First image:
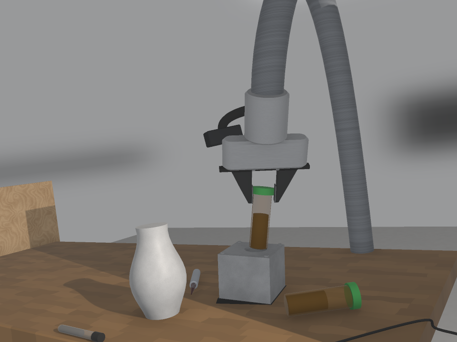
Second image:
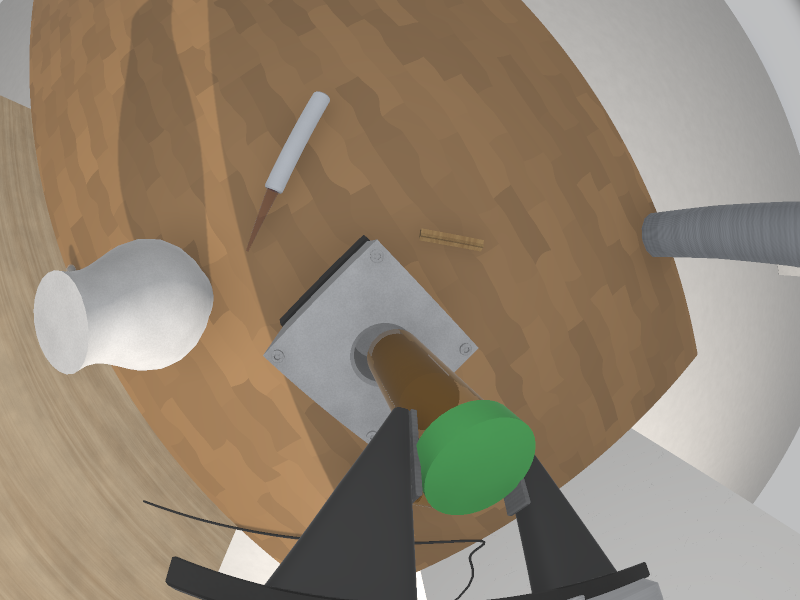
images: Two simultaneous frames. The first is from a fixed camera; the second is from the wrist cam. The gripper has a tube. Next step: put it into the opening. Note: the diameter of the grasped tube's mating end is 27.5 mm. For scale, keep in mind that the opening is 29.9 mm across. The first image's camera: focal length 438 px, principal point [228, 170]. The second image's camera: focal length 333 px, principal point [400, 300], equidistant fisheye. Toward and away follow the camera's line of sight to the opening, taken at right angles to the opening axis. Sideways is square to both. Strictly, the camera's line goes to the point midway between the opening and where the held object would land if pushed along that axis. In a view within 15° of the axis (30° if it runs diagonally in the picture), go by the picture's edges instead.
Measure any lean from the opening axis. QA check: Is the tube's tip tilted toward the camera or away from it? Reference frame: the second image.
The tip is tilted 4° toward the camera.
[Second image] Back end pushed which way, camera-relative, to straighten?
Toward the camera.
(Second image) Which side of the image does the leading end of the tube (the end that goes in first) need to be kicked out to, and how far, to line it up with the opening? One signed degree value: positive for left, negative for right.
-5°
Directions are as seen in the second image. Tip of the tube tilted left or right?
Left
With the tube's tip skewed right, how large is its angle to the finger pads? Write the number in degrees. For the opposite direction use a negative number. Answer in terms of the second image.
-6
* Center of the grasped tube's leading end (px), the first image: [258, 247]
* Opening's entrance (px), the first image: [255, 248]
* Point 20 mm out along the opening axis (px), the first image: [255, 235]
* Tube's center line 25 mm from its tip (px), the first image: [259, 230]
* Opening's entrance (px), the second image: [384, 356]
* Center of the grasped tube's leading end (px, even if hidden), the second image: [394, 355]
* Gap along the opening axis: 1.5 mm
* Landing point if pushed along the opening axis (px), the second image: [393, 354]
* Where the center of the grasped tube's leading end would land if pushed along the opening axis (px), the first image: [258, 248]
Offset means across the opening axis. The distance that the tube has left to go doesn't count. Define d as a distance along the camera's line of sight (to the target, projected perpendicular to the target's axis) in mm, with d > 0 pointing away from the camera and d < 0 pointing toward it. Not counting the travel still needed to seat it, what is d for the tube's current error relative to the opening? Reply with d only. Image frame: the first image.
2.8
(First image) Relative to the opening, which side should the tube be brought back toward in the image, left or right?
Left
